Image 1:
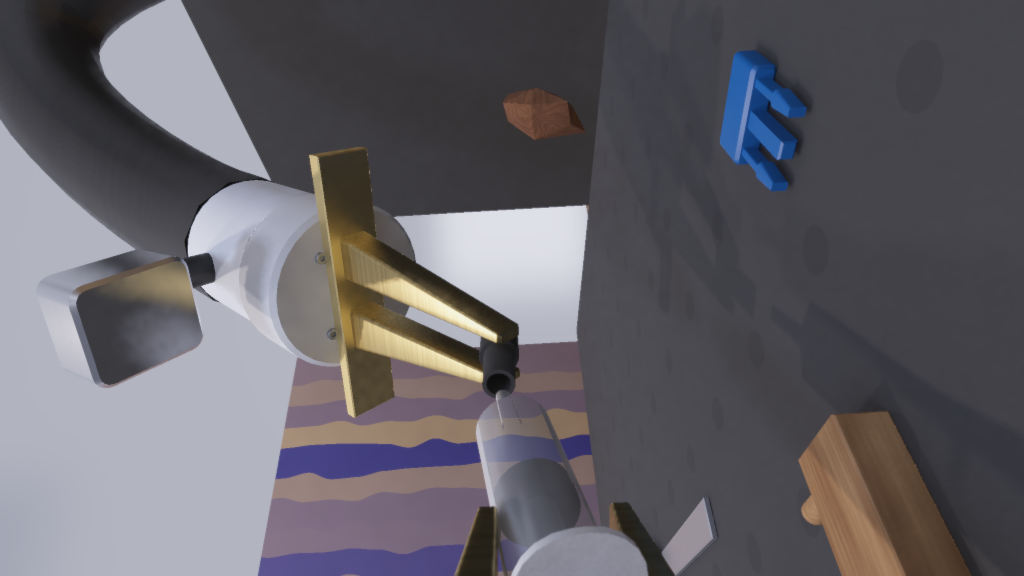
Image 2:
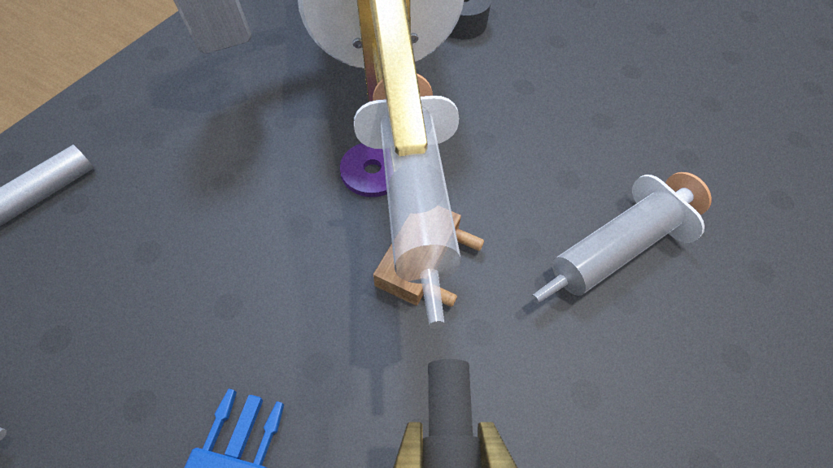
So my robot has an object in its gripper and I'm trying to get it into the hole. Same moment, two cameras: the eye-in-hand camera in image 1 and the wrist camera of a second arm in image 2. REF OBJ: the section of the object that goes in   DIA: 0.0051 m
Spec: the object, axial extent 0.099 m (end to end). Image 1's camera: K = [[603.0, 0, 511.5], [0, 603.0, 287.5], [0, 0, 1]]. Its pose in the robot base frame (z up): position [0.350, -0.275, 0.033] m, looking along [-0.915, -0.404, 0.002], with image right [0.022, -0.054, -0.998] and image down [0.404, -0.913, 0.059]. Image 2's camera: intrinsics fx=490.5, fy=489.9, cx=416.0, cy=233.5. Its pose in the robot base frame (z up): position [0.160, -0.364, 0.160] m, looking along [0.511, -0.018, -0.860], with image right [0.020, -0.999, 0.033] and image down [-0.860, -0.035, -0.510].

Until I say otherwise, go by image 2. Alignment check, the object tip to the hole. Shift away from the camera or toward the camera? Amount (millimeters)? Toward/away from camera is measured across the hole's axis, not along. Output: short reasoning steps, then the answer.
Image 2: leading end at (436, 324), hole at (448, 364)
Image 1: leading end at (502, 396), hole at (498, 384)
Let g be the gap along the axis, d the offset away from image 2's camera, and s the offset to the right in image 2
s ≈ -2.7 mm
In image 2 it looks 10.1 mm out along the axis: 0.96 g - 0.26 d = 10.1
In image 1 it looks 1.2 mm across the axis (right is positive): 1.0 d - 0.02 s = 1.2
Solving: g = 10.8 mm, d = 1.1 mm
So: toward, 1.1 mm
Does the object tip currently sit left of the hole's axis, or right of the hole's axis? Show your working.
Leading end at (436, 324), hole at (448, 364)
Gap along the axis ≈ 10.8 mm
Pushed straight in, it lands at (437, 366)
Its miss has a component of 10.8 px left
Scale that way ≈ 4.02 px/mm
Offset = 10.8 / 4.02 = 2.7 mm
So: left
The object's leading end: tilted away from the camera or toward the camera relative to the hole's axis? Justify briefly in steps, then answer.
Leading end at (436, 324)
50 mm back along its center line: (416, 187)
If it were straight, that would be at (433, 171)
The difference has a component of 13.1 px away from the camera
At about 1.88 px/mm, that's 13.1 / 1.88 = 7.0 mm
Its tail end leans asin(7.0 / 50) = 8° that way, so its leading end points toward the camera
So: toward
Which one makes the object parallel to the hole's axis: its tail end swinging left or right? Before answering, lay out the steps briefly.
Leading end at (436, 324)
50 mm back along its center line: (416, 187)
If it were straight, that would be at (433, 171)
The difference has a component of 18.0 px left
At about 3.14 px/mm, that's 18.0 / 3.14 = 5.7 mm
Its tail end leans asin(5.7 / 50) = 7° that way, so its leading end points right
So: right
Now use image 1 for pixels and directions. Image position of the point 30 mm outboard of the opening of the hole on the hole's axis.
(498, 446)
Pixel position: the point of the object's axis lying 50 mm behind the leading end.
(537, 504)
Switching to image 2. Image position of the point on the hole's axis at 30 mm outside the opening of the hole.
(444, 257)
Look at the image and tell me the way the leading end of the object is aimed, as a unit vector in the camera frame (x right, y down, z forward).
[0.11, 0.78, -0.62]
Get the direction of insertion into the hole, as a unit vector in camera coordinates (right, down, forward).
[0.00, 0.86, -0.50]
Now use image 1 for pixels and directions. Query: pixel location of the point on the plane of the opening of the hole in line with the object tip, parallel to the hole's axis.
(502, 376)
